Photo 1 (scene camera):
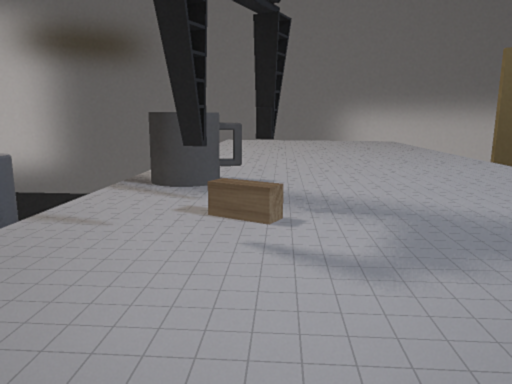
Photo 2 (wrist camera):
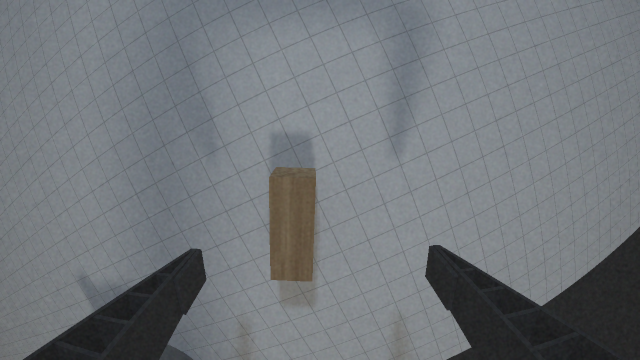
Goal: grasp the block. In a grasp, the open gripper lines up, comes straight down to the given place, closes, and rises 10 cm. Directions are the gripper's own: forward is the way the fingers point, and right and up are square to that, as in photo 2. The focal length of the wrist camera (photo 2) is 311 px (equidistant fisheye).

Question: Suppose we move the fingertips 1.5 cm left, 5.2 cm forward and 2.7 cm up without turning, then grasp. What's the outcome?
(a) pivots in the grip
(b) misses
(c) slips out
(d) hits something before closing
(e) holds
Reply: e

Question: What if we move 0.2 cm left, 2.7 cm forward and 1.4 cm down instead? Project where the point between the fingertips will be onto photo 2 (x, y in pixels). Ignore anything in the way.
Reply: [311, 265]

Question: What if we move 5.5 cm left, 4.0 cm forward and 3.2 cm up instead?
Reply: [208, 172]

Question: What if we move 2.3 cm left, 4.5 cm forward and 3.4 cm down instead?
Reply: [277, 280]
